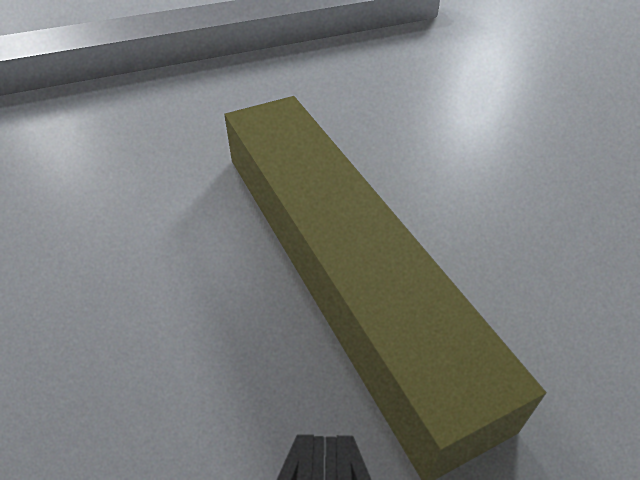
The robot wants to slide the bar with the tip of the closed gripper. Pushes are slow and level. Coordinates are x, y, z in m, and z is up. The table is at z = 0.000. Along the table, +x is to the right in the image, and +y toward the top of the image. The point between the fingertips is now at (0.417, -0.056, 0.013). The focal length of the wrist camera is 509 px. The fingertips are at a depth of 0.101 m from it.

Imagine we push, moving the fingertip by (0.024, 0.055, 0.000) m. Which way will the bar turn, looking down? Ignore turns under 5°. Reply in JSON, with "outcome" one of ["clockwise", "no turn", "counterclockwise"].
{"outcome": "counterclockwise"}

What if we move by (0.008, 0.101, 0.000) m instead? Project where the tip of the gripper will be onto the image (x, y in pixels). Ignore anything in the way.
(347, 142)

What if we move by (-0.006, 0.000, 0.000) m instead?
(295, 447)

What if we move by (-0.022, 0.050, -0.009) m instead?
(245, 278)
